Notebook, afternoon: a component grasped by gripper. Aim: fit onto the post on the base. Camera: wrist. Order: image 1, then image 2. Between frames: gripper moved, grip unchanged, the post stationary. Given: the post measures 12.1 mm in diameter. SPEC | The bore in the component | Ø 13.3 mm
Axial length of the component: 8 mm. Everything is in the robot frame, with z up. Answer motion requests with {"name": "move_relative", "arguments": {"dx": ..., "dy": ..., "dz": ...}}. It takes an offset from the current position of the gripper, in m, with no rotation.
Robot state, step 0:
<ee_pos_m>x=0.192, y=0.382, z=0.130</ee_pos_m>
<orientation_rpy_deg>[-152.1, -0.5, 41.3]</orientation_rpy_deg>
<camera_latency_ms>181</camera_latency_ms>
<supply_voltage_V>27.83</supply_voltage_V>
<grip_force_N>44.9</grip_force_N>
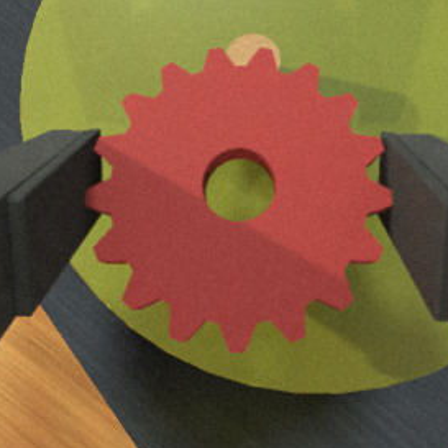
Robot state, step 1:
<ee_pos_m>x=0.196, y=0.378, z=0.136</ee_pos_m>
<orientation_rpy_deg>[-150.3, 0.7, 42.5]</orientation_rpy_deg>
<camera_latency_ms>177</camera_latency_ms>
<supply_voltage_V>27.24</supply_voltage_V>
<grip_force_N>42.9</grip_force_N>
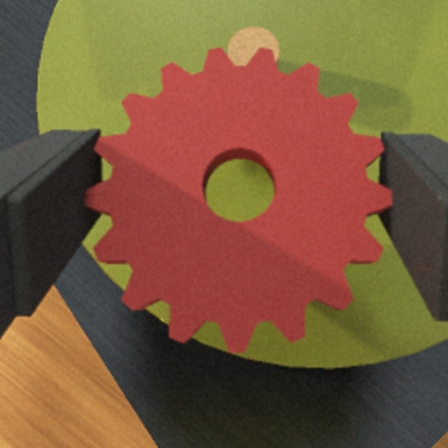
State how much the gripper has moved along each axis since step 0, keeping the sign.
x=0.004, y=-0.004, z=0.006
